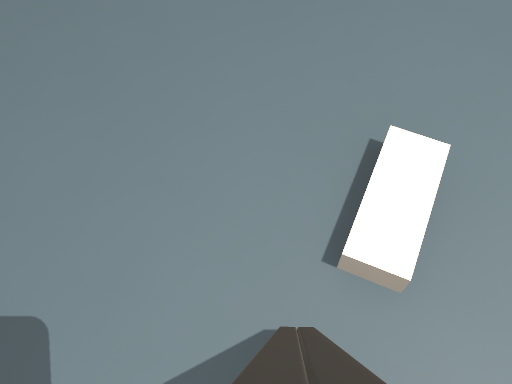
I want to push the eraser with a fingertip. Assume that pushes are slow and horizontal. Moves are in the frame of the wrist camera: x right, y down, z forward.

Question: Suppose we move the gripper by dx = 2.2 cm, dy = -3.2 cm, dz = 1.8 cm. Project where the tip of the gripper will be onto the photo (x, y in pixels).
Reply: [357, 232]

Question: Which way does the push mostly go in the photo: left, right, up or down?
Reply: up

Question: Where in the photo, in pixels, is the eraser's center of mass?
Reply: [395, 204]

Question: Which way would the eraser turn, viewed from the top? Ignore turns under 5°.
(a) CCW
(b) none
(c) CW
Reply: c

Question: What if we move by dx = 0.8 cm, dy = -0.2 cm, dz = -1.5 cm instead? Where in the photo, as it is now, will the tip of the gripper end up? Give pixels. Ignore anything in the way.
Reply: [332, 358]

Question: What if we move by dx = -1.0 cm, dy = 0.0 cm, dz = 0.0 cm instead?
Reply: [262, 349]

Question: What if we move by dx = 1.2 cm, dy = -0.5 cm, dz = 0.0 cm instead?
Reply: [339, 330]
